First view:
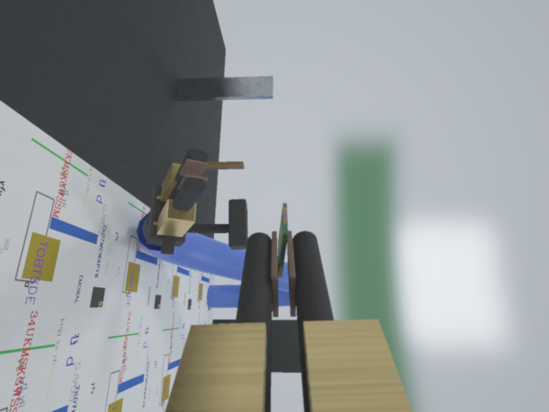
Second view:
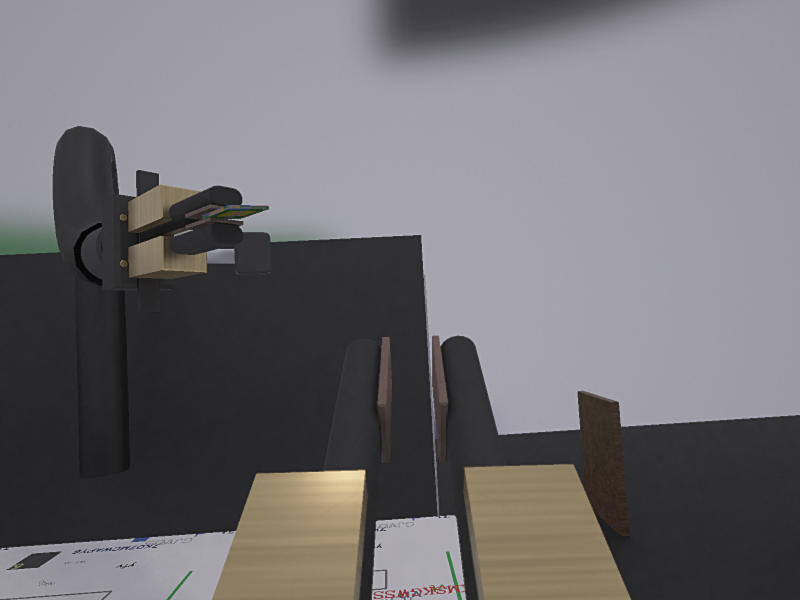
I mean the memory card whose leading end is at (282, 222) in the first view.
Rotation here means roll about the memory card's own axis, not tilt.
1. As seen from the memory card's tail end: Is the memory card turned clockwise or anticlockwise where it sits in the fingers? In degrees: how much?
8° clockwise
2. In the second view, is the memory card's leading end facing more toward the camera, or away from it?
Toward
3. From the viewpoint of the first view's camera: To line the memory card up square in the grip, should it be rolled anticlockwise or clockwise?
Anticlockwise
